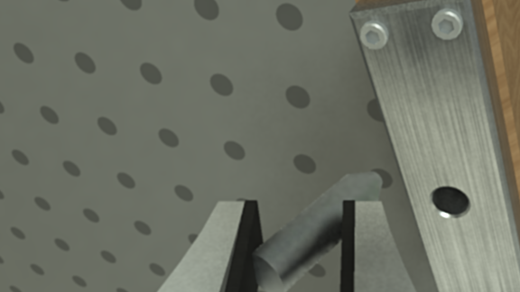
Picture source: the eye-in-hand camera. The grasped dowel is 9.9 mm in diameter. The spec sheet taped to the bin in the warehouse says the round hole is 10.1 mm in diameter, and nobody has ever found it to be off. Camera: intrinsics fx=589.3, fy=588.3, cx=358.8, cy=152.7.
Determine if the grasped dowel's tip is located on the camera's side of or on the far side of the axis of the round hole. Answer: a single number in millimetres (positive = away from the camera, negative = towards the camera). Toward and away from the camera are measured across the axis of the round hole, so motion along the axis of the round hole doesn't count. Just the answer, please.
-18.9

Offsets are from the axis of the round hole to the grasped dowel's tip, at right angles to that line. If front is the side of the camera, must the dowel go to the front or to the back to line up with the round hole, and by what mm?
To the back, 18.9 mm.

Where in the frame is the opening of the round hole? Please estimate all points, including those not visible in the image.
[449, 202]

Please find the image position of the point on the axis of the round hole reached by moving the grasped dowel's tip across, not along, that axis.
[431, 261]

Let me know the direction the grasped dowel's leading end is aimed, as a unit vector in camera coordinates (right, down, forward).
[0.61, -0.49, 0.62]

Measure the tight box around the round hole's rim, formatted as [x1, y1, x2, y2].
[431, 187, 468, 216]

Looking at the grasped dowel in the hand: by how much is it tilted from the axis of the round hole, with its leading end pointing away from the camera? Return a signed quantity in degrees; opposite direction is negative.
-4

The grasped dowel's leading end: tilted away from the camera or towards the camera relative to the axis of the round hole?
Towards

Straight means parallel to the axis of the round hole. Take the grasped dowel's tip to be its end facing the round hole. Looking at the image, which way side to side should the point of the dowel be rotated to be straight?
Left

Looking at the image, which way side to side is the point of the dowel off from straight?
Right

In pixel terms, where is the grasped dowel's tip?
[375, 178]

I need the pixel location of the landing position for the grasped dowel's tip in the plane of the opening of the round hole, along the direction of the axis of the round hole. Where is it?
[401, 124]
